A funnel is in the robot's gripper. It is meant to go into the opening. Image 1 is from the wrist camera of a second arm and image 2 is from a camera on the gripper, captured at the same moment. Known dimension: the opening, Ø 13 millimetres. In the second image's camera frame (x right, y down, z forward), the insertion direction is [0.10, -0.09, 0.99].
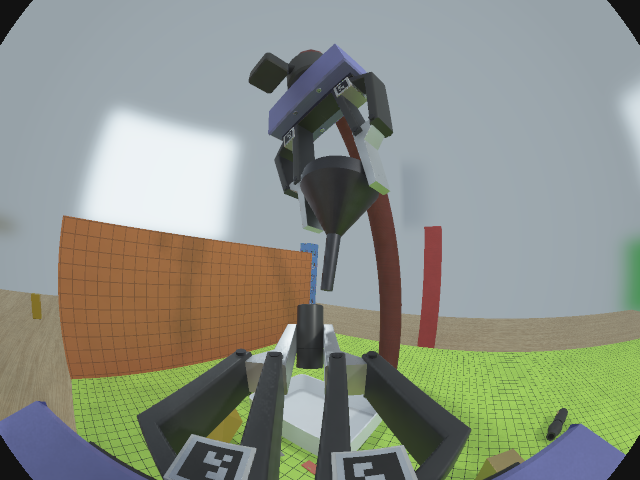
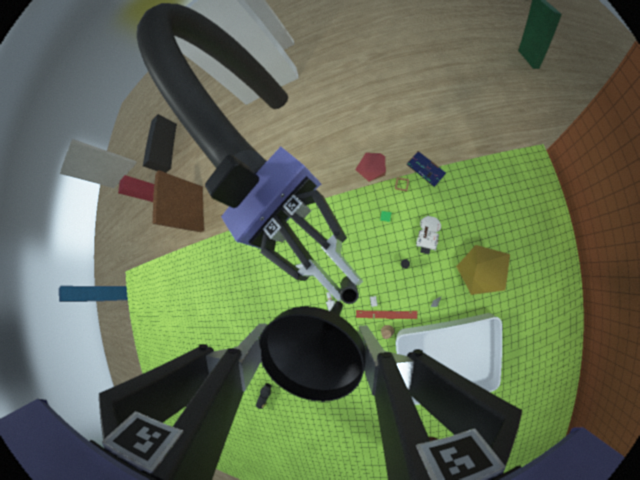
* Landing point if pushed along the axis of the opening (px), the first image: (326, 305)

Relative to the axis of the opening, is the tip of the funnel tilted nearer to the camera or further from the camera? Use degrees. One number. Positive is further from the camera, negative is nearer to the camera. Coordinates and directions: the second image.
-1
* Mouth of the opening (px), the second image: (349, 295)
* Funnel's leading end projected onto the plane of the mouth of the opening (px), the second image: (339, 301)
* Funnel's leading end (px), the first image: (326, 290)

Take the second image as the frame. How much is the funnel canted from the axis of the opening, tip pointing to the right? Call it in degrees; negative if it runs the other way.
+10

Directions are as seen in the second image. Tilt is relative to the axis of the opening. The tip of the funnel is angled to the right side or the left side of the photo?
It is angled to the right side.
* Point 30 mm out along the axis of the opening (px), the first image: (310, 260)
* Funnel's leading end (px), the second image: (338, 305)
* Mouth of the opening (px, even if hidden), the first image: (310, 305)
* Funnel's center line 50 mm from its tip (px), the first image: (336, 217)
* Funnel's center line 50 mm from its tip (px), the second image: (323, 335)
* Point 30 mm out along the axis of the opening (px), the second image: (350, 308)

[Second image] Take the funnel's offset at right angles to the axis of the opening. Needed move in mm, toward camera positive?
5.2 mm

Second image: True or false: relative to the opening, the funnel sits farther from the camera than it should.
True

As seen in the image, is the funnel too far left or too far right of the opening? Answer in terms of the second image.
Too far left

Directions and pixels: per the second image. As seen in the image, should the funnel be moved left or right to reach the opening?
Right

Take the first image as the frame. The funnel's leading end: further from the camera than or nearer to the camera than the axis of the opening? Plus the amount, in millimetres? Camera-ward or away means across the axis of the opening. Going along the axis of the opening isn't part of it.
Nearer, 2.7 mm

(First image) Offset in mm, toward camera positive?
2.7 mm
